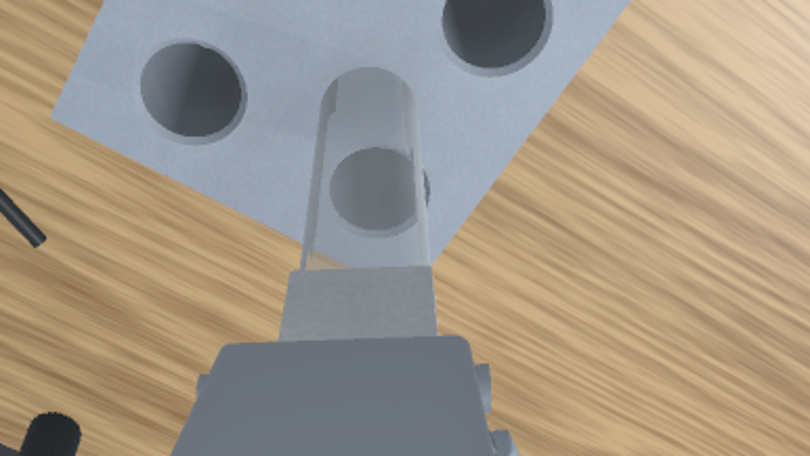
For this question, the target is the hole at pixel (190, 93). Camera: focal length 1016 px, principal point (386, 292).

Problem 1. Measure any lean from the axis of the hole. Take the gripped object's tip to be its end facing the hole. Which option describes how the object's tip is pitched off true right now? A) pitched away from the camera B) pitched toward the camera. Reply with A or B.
A

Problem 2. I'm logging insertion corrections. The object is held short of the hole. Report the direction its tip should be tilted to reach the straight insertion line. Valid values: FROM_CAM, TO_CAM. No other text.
TO_CAM

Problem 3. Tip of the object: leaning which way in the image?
Right

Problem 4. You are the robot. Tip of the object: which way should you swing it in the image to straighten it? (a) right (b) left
b

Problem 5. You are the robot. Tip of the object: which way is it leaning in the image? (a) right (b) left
a

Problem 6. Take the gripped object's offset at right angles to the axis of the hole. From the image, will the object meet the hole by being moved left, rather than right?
Yes

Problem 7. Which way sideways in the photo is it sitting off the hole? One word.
right

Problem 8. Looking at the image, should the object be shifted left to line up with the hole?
Yes
